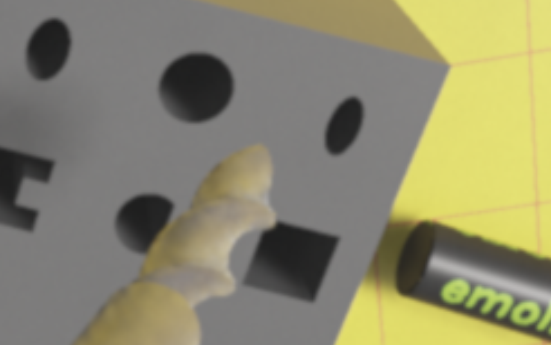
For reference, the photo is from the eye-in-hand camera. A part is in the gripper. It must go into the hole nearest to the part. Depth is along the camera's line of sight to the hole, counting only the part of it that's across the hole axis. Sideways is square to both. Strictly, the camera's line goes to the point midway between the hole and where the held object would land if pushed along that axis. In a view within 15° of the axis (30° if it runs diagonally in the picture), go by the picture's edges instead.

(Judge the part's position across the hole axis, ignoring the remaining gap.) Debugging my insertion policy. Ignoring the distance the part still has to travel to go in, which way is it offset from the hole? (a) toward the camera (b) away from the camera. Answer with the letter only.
b
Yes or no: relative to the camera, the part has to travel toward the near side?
Yes
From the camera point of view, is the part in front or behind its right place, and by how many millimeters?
Behind, 4 mm
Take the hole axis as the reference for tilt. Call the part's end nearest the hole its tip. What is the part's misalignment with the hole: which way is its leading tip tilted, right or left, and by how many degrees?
Right, 15.2 degrees
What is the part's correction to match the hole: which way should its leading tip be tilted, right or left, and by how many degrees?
Left, 15.2 degrees
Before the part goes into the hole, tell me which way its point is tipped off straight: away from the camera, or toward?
Away
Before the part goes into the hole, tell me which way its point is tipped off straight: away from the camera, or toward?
Away
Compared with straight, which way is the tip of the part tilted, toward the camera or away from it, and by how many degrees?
Away from the camera, 11.8°
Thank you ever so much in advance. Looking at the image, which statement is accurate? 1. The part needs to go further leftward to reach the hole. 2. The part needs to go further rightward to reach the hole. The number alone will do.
1
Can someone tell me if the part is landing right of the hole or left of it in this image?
It's landing right of it.
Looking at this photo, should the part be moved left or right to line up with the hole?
It should be moved left.
